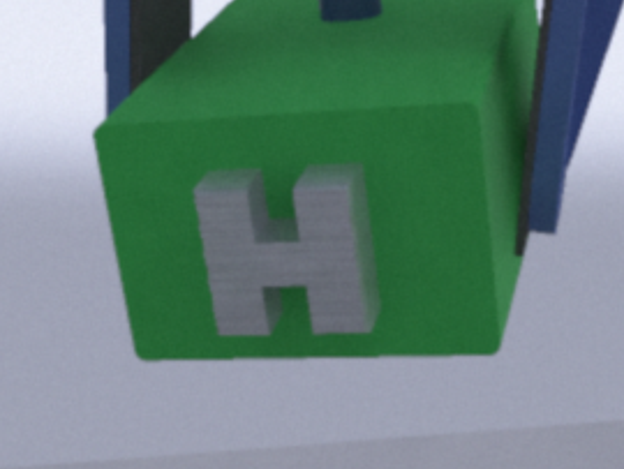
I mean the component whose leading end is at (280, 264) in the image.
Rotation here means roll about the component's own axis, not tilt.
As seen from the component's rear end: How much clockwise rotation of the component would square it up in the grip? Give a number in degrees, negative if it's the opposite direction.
-10
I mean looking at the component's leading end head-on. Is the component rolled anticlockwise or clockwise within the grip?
Anticlockwise
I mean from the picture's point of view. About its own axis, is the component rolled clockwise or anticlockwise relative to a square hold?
Anticlockwise
